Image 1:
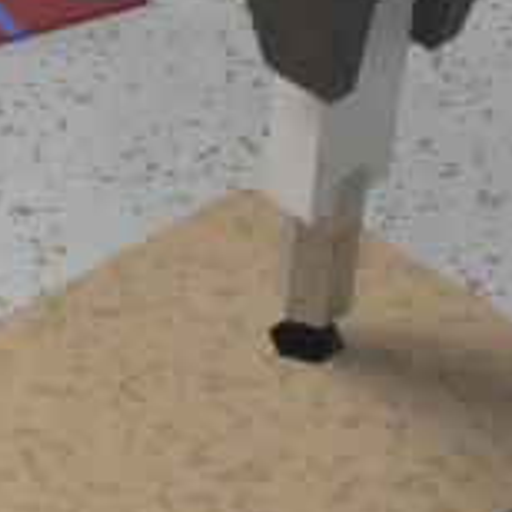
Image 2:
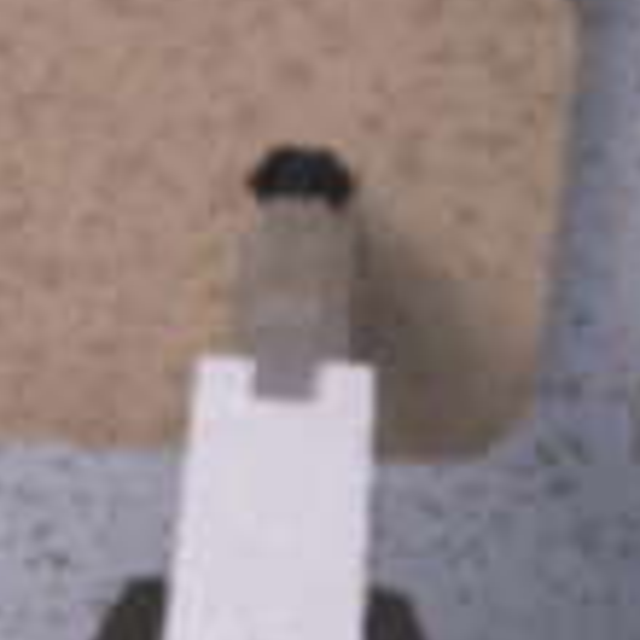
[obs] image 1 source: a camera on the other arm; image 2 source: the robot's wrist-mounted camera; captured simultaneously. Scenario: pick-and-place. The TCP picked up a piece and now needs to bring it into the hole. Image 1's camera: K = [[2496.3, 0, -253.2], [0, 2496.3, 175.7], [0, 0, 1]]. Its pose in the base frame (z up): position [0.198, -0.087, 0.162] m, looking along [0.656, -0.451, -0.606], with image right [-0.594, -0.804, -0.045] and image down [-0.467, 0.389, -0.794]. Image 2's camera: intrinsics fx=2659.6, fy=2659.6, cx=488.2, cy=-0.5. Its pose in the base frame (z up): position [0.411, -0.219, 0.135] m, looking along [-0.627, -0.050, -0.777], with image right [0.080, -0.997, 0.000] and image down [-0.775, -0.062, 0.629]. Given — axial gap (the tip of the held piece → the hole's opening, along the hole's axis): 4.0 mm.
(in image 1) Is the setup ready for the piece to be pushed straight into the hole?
Yes. It's lined up and straight, so guide it straight in.
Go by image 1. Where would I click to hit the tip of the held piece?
[312, 304]
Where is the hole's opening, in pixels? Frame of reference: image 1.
[306, 338]
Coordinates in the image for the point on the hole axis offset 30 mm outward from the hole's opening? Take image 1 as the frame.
[341, 49]
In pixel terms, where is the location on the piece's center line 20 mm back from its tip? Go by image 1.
[334, 112]
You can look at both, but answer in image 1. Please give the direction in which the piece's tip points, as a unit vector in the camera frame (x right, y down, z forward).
[0.05, 0.79, 0.61]
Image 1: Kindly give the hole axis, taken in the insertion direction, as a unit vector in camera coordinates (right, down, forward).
[0.04, 0.79, 0.61]
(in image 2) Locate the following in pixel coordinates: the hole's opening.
[301, 184]
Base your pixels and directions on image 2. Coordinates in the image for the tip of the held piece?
[298, 232]
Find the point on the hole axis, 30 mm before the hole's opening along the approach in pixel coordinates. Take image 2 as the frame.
[269, 589]
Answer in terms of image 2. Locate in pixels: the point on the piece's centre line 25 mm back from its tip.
[270, 574]
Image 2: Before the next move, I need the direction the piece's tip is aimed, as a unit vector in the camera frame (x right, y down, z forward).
[0.00, -0.63, 0.78]
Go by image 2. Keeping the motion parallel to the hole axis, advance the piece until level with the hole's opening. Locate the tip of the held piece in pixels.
[301, 186]
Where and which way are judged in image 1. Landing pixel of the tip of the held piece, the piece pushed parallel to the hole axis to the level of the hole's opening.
[307, 339]
